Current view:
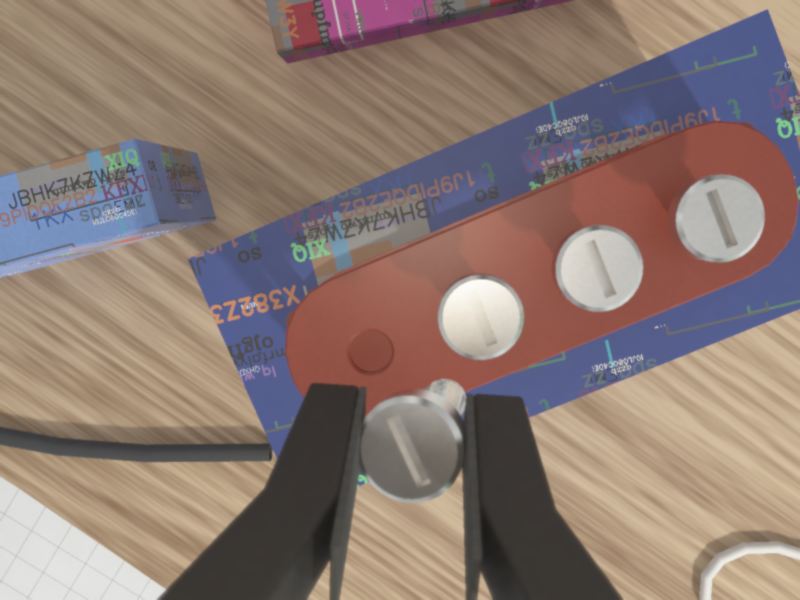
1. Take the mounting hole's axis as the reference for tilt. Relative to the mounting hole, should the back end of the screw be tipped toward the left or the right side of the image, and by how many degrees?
Toward the right side, 9 degrees
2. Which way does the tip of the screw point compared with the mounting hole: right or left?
Right
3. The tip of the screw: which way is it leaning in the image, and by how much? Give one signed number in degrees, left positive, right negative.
-9°
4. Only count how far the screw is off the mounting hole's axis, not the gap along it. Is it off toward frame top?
No
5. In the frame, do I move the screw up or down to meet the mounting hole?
up
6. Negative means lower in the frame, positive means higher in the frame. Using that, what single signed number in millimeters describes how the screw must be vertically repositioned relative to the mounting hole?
+6.0 mm
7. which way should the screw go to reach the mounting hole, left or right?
left
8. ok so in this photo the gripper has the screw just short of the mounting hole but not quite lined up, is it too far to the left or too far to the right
too far to the right
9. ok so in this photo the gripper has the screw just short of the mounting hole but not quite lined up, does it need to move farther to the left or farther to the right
farther to the left
